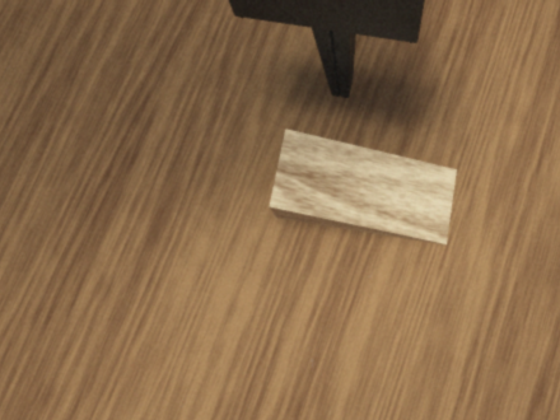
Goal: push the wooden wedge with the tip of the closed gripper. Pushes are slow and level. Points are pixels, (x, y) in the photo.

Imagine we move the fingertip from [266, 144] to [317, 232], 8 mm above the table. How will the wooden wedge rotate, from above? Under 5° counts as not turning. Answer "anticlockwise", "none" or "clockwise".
anticlockwise
